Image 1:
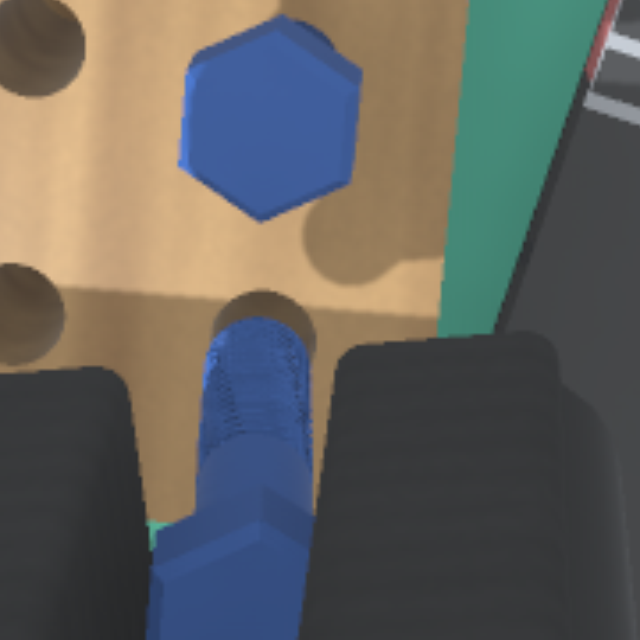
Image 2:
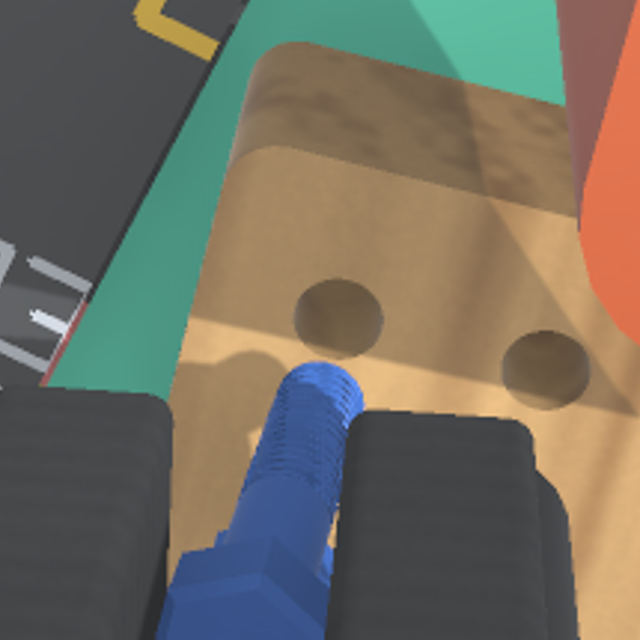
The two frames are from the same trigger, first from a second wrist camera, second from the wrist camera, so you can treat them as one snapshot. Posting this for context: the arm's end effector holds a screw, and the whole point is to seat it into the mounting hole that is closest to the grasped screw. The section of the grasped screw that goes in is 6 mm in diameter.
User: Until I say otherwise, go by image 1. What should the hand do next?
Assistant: Swing the screw's tail end 6 degrees left, pivoting on its tip. Move the screw 2 mm farther from the camera. Then slide it straight in.
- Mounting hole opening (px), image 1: (263, 341)
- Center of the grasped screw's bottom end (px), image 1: (257, 364)
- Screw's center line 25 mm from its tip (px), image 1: (251, 589)
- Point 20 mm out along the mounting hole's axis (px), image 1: (224, 485)
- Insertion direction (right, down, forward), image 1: [0.05, -0.12, 0.99]
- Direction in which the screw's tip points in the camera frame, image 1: [-0.04, -0.16, 0.99]
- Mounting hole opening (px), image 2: (338, 319)
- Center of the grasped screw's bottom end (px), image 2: (320, 399)
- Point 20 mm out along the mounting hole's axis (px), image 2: (319, 482)
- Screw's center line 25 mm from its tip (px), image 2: (252, 615)
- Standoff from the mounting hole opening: 8 mm
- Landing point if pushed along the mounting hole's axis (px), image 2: (328, 339)
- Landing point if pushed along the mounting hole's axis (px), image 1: (271, 313)
